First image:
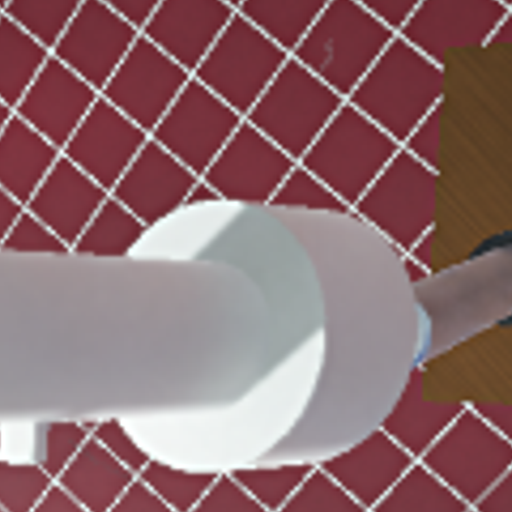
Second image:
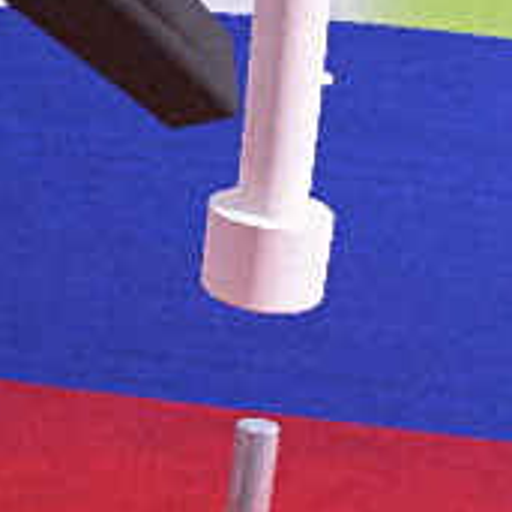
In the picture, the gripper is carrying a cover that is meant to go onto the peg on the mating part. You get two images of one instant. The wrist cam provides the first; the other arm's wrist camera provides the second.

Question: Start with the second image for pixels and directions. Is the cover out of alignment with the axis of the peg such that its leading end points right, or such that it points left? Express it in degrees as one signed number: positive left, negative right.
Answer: 2
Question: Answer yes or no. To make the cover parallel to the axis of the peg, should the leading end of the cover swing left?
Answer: no
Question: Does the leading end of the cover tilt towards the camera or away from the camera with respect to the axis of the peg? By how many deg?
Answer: away, 15 degrees
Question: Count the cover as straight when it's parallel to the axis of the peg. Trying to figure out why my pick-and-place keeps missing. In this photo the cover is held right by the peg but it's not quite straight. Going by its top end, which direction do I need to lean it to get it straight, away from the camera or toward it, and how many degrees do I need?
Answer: Away from the camera, 15°
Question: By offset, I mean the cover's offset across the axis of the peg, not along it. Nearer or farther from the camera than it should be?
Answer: nearer
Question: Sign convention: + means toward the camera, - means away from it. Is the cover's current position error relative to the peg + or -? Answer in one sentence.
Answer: The error is +.
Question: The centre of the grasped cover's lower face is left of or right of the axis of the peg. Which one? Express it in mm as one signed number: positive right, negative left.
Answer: -1.6
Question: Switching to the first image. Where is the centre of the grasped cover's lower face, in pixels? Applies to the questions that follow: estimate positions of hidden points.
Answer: [302, 338]
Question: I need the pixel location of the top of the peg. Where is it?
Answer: [388, 336]
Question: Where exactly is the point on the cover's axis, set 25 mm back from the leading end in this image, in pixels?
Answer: [74, 338]
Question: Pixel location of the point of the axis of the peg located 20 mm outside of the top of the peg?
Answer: [306, 375]
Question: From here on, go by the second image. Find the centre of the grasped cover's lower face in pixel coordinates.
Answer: [261, 288]
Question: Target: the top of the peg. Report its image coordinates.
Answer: [258, 423]
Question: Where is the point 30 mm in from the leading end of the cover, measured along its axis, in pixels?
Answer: [285, 72]
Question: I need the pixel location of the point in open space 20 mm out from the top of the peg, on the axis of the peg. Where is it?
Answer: [273, 284]
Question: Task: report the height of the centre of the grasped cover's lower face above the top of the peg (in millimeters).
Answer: 19.6 mm
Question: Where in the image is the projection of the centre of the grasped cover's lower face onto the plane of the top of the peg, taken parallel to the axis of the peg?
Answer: [246, 425]
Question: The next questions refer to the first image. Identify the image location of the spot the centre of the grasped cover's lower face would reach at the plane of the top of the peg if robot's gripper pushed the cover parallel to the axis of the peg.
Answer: [384, 304]
